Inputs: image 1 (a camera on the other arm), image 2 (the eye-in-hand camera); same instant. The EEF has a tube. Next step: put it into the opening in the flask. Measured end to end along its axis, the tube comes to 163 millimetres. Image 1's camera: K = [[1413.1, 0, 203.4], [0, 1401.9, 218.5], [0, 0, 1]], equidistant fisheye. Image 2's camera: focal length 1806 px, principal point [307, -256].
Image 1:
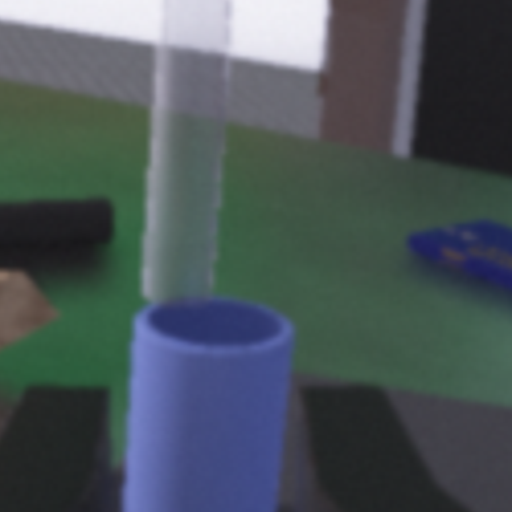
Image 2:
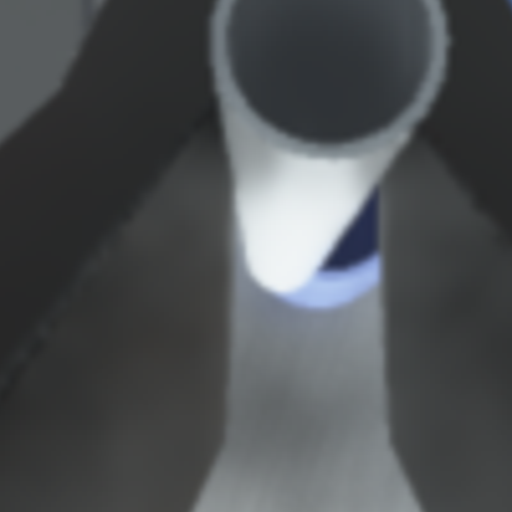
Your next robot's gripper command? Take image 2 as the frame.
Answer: Move the tube 6.0 mm right and 6.3 mm toward the top of the picture. Then push it straight in.
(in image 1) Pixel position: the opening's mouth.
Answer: [214, 322]
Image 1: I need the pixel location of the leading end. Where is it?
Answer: [176, 295]
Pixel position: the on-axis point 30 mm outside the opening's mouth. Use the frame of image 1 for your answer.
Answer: [233, 87]
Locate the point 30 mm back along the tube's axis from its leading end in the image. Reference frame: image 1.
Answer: [192, 68]
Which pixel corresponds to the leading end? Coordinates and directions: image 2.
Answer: [282, 253]
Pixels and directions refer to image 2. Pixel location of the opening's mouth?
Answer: [331, 201]
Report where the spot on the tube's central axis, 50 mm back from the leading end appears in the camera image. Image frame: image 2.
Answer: [288, 228]
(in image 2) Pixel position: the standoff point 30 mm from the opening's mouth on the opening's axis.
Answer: [341, 180]
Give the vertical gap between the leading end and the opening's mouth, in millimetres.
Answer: 0.7 mm
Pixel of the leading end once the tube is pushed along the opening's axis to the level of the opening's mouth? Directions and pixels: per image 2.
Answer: [282, 254]
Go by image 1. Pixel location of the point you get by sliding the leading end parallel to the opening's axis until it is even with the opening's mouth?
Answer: [176, 300]
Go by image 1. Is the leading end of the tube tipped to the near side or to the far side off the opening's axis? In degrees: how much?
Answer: 0.0°
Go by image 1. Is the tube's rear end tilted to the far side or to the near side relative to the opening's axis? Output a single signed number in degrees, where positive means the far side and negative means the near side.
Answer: 0.0
